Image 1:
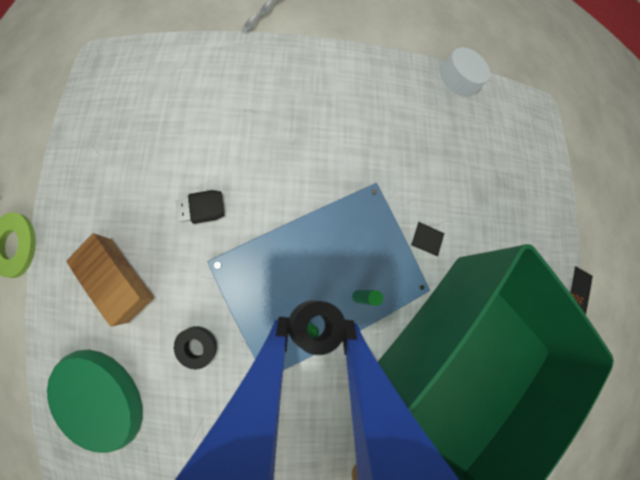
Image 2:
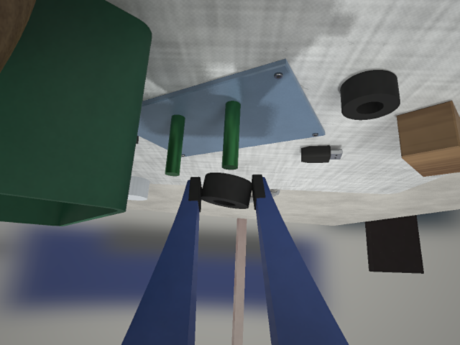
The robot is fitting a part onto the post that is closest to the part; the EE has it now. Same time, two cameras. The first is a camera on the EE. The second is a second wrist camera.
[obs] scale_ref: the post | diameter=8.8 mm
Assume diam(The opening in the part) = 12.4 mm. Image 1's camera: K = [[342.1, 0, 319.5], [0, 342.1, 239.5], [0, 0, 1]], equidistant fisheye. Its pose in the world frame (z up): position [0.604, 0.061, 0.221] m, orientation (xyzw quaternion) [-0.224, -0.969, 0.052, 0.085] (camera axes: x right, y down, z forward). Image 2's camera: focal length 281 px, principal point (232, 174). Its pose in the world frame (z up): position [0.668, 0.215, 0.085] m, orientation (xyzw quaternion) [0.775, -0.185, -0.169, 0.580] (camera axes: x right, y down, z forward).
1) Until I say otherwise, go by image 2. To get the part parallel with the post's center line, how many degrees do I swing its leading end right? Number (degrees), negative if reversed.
-8.4

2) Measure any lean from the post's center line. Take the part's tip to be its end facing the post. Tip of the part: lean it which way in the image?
Left

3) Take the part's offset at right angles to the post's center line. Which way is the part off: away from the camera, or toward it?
away

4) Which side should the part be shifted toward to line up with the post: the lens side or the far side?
the lens side

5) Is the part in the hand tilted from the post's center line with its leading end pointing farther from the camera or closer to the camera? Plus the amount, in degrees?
0.3° closer

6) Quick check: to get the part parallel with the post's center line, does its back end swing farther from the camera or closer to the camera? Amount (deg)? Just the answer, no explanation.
0.3° closer
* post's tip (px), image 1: (310, 332)
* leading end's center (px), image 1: (312, 325)
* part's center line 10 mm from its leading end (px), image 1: (318, 327)
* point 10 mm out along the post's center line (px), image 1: (313, 335)
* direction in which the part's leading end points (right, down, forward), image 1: [-0.29, 0.13, 0.95]
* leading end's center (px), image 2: (229, 180)
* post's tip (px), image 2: (229, 167)
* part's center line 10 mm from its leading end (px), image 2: (225, 197)
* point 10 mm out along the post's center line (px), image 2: (228, 185)
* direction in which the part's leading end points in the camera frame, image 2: [0.19, -0.94, 0.26]
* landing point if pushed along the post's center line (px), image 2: (229, 169)
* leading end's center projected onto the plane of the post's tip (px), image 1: (311, 324)

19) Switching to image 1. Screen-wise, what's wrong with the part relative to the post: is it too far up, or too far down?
It's too far up on the screen.

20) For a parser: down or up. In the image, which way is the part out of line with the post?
up
